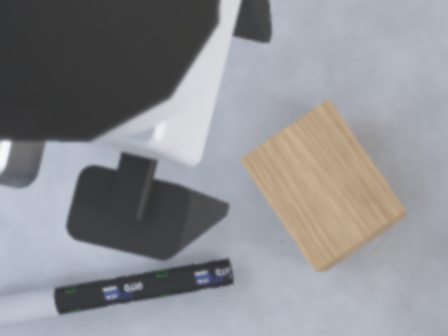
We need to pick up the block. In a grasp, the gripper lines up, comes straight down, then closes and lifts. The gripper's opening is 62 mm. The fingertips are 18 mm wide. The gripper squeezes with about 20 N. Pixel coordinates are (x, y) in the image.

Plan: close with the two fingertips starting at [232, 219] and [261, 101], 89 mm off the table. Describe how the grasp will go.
The fingers miss it, and close on air.
